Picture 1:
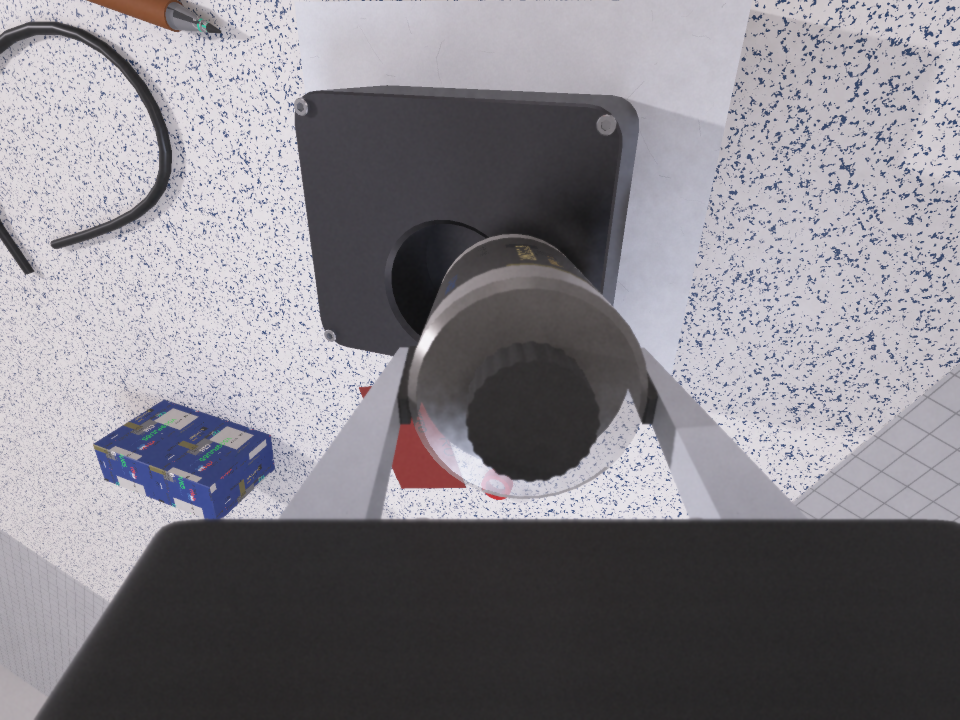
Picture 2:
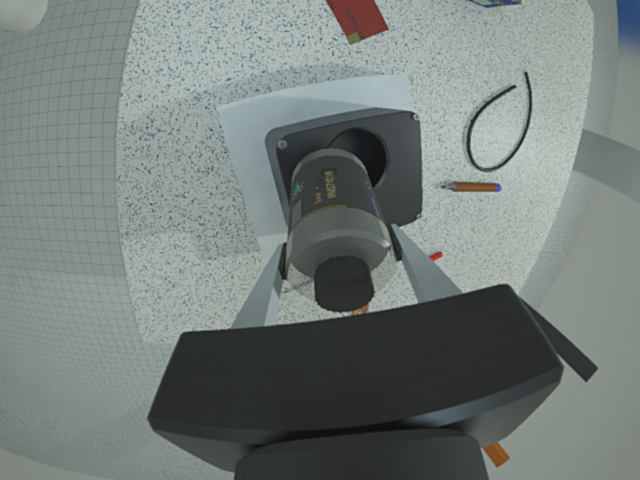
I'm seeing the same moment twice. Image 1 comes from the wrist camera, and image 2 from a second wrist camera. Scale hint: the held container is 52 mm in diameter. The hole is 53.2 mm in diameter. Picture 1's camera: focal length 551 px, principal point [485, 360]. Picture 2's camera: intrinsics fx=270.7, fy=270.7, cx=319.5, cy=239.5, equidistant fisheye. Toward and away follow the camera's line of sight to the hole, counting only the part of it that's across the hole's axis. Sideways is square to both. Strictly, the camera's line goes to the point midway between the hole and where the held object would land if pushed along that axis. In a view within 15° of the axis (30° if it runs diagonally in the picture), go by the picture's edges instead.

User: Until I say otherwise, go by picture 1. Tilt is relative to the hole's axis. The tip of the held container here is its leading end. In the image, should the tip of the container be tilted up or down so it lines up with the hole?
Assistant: up
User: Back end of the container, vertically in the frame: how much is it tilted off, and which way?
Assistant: 10°, up
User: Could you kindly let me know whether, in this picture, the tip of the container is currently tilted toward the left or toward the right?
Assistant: The tip is tilted toward the left.
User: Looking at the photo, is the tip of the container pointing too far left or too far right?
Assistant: It's pointing too far left.
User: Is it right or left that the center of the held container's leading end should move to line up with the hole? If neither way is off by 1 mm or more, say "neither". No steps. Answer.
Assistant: Left
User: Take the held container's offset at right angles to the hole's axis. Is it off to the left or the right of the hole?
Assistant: right
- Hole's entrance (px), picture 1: [450, 293]
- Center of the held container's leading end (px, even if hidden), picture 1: [511, 307]
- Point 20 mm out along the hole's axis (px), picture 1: [428, 312]
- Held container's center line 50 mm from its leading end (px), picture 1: [519, 351]
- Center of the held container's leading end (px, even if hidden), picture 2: [329, 181]
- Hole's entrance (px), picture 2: [358, 164]
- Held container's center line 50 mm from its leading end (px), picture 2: [336, 228]
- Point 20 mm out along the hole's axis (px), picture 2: [371, 170]
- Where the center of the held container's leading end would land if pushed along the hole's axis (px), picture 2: [324, 177]
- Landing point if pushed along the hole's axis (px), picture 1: [520, 296]
